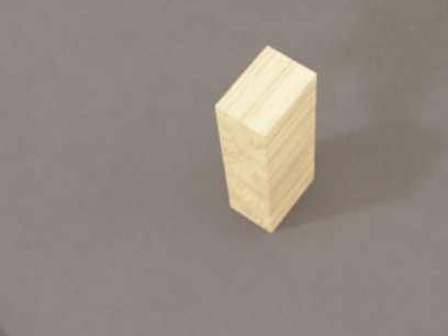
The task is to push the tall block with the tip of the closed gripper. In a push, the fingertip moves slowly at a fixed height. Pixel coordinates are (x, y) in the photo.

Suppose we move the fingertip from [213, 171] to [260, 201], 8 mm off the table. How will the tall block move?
It slides, and turns counterclockwise by about 35° (seen from above).
